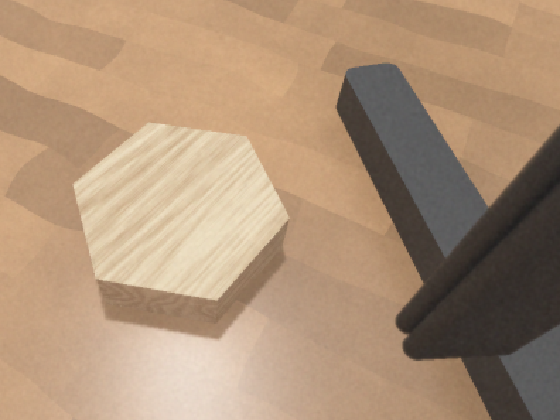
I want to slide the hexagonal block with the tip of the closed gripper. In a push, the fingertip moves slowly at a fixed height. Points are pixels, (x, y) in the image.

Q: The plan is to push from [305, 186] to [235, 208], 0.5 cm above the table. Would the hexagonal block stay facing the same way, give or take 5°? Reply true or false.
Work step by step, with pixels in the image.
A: In the image, it goes mostly left.
The center of mass is at [179, 215]. Projected to the push's height, it's at [180, 223].
The push's line passes through the center of mass.
Pushing left, through the center of mass, slides it with almost no turn.
Answer: true
